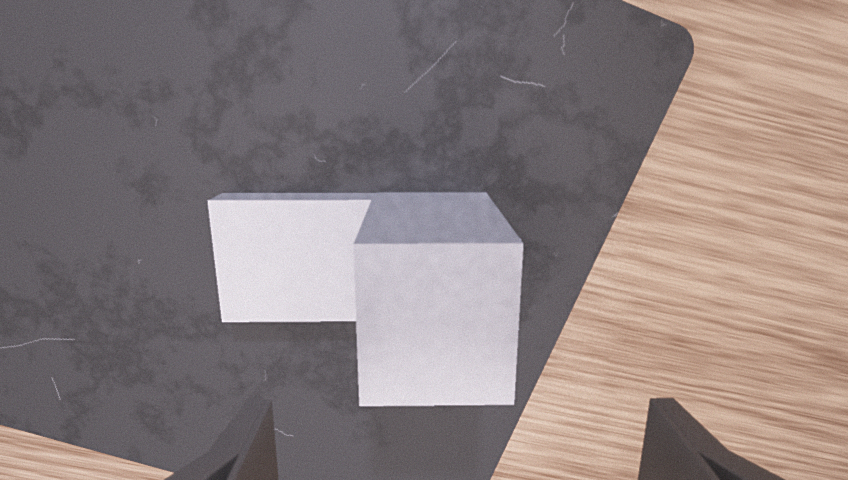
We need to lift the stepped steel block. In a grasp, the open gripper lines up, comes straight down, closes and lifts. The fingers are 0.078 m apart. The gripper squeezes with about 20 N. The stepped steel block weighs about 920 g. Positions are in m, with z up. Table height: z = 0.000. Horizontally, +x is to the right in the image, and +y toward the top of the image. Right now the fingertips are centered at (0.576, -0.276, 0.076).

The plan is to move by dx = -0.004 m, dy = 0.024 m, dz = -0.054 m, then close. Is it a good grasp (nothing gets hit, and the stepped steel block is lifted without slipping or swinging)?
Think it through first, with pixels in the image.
Open fingertips: (303, 256) and (562, 256)
Their height above the table: 0.022 m
Way in: clear.
The fingers overlap it by 0.038 m from their tips.
Width at the pads: 0.037 m
Once gripped, the pads press on it head-on.
Weight: about 920 g
Center of mass: (400, 275), 0.011 m horizontally from the middle of where it's gripped
The pads can hold that.
Answer: Yes.

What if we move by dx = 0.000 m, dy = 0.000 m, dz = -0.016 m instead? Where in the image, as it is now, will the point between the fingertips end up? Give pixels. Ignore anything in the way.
(454, 398)

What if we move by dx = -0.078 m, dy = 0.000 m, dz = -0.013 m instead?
(122, 409)

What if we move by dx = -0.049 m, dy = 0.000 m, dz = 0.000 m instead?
(229, 444)

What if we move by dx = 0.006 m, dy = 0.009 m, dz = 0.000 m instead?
(489, 402)

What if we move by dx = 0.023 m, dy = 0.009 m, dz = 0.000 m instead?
(570, 401)
